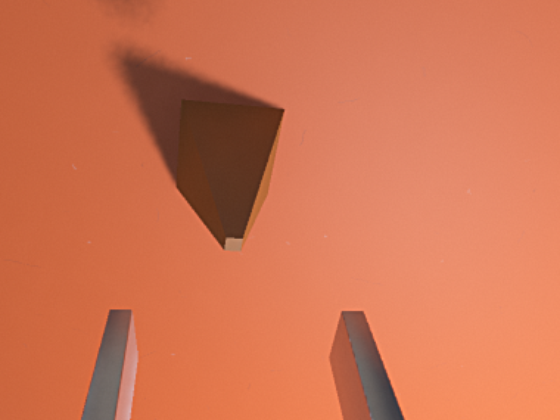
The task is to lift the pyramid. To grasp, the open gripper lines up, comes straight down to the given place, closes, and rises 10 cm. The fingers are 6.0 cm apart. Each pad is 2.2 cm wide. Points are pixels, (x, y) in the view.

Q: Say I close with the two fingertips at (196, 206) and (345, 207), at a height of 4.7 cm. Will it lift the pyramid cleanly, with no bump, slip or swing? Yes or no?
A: Yes
